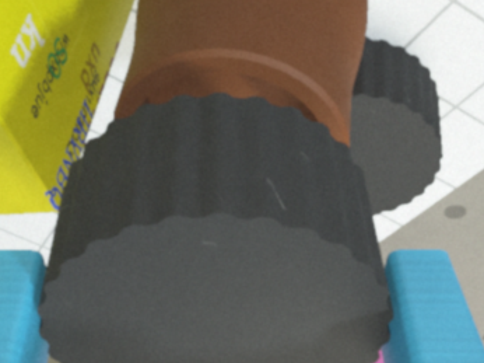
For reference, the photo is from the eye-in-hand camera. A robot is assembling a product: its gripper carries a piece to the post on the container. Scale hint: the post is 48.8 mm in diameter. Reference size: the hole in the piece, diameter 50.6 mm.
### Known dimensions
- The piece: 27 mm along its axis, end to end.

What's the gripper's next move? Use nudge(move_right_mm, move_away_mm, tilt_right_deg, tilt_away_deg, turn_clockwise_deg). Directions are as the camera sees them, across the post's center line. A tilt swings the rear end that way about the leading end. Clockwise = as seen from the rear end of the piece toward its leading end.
nudge(0.1, 1.9, -7, 6, 0)
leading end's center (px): [215, 216]
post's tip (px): [228, 148]
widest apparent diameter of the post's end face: 229 px
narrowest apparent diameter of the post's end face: 160 px
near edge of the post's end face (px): [244, 59]
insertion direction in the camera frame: [0.14, -0.78, 0.61]
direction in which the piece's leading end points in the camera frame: [0.00, -0.73, 0.69]
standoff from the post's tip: 20 mm
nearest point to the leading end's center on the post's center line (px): [215, 223]
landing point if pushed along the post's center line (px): [228, 141]
